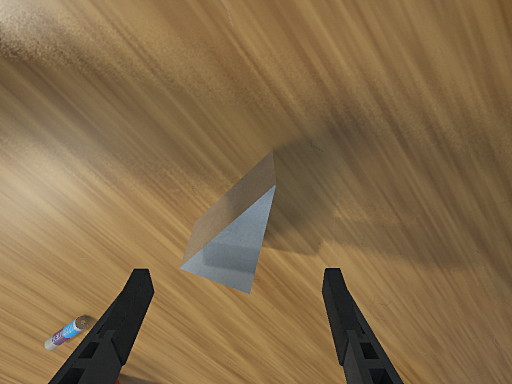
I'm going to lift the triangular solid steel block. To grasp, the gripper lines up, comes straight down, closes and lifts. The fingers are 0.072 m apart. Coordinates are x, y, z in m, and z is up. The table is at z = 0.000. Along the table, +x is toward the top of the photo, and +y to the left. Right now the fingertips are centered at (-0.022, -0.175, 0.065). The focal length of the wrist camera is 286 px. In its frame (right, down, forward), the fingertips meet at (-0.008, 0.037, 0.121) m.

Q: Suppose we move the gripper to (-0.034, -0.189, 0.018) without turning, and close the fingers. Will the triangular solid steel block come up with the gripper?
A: No

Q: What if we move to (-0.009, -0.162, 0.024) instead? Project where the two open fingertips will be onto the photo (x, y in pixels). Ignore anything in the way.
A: (148, 204) and (285, 203)

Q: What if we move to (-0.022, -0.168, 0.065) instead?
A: (136, 280) and (306, 279)

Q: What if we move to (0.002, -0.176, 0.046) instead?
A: (158, 208) and (322, 207)

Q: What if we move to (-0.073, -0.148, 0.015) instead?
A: (149, 280) and (258, 280)
